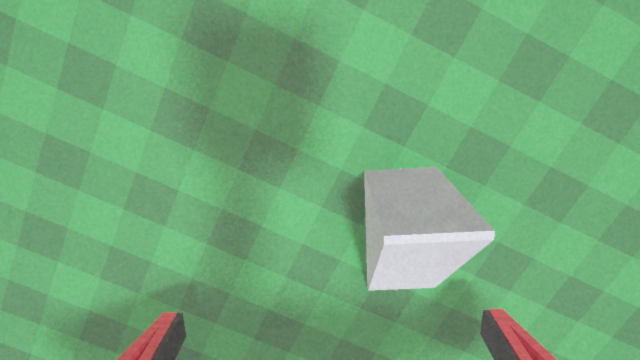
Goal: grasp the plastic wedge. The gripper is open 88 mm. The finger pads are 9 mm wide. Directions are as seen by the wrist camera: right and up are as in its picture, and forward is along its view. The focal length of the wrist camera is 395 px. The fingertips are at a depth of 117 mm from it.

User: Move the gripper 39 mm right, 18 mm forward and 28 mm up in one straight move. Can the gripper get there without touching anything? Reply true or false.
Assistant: false

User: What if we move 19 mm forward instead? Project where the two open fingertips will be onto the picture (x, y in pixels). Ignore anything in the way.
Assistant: [203, 304] and [458, 301]

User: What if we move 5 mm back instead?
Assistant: [178, 331] and [488, 328]
